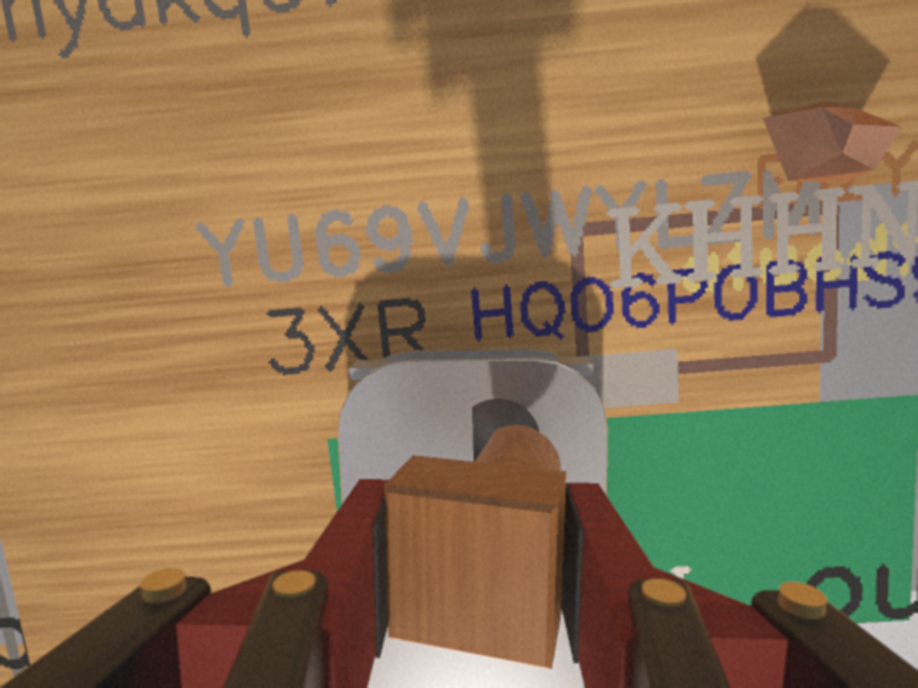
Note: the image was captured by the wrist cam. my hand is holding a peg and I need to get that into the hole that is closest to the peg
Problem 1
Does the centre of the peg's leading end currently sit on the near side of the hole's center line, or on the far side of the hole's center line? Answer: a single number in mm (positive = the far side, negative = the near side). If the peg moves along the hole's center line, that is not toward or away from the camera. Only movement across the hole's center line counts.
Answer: 3
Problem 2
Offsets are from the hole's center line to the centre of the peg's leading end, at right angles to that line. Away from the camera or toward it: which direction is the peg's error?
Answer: Away from the camera.
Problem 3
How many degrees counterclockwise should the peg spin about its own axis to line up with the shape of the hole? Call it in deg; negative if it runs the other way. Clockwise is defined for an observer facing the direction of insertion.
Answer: 2
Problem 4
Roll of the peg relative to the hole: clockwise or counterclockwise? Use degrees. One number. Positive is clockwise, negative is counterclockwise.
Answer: 2
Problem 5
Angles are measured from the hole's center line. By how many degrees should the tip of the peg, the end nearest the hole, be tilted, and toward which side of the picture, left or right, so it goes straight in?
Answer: 13° to the left
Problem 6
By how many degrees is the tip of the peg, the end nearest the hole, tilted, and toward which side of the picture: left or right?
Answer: 13° to the right
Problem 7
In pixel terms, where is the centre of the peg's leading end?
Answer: (518,465)
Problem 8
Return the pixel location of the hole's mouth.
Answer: (498,439)
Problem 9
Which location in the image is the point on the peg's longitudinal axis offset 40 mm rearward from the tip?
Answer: (478,551)
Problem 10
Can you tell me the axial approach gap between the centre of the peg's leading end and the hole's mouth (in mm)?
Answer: 11 mm
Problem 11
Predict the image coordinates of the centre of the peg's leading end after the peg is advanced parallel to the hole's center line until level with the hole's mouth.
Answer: (516,449)
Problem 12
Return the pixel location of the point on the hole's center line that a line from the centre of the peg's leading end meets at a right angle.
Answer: (499,454)
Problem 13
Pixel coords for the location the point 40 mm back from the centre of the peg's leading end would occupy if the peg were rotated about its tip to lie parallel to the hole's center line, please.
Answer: (533,554)
